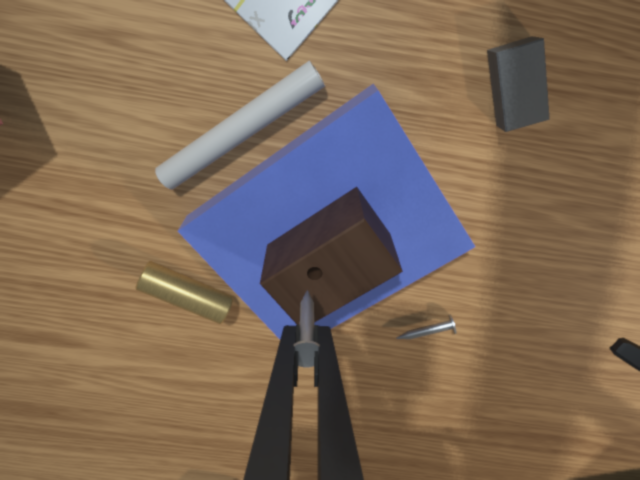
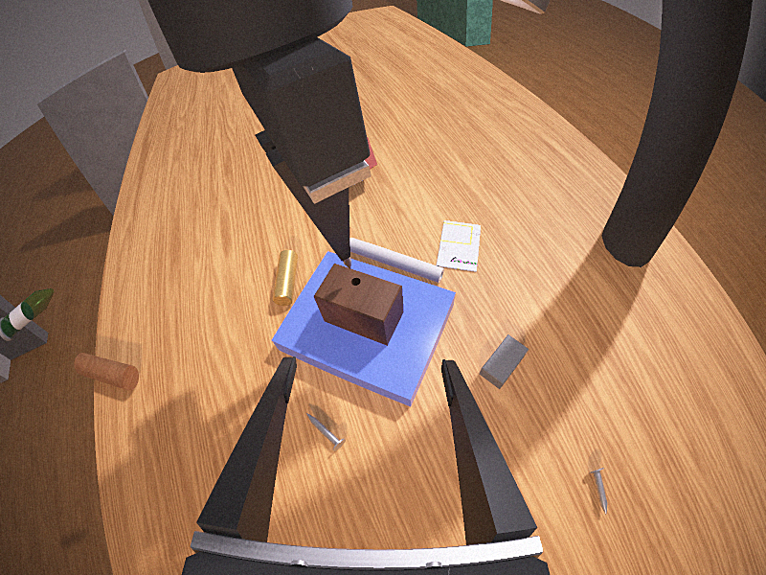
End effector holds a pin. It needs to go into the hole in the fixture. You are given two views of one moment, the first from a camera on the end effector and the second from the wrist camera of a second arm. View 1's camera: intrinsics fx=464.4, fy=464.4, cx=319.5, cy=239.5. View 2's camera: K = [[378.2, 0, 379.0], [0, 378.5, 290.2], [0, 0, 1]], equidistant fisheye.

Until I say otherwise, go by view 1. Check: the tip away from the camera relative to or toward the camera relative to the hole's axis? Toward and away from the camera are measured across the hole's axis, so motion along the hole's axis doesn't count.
Away

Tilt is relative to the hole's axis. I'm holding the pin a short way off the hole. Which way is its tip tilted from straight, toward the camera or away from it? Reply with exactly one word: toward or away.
toward

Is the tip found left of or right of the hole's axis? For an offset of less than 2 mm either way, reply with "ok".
Left

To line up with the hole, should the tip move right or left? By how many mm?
Right, 2.8 mm

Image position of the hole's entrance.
(314,273)

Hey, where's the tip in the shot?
(307,291)

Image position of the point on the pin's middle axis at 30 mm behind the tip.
(306,348)

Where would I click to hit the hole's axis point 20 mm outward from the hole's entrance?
(314,301)

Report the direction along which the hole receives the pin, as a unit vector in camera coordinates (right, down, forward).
[-0.01, -0.46, 0.89]

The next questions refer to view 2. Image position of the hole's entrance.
(355,281)

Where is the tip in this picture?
(350,268)

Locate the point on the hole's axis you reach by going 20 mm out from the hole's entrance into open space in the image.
(351,263)

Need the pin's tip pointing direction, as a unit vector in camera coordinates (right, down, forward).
[0.16, 0.50, 0.85]

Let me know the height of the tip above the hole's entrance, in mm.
12.0 mm

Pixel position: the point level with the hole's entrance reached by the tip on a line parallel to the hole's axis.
(353,279)

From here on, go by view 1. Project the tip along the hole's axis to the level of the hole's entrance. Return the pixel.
(307,274)

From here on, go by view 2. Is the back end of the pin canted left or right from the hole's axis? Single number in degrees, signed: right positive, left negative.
-5

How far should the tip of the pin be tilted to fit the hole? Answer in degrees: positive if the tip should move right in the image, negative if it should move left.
-5°
